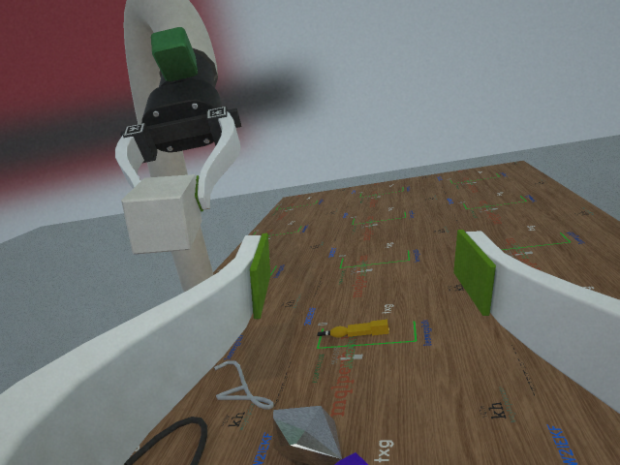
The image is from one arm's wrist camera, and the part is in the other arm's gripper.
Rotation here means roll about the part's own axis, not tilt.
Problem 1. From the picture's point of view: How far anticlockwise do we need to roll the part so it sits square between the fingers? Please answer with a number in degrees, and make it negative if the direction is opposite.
8
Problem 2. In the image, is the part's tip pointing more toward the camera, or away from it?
Toward
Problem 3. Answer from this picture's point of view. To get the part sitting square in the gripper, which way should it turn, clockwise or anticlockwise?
Anticlockwise
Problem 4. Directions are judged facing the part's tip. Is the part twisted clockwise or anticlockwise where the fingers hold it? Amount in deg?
8 deg clockwise
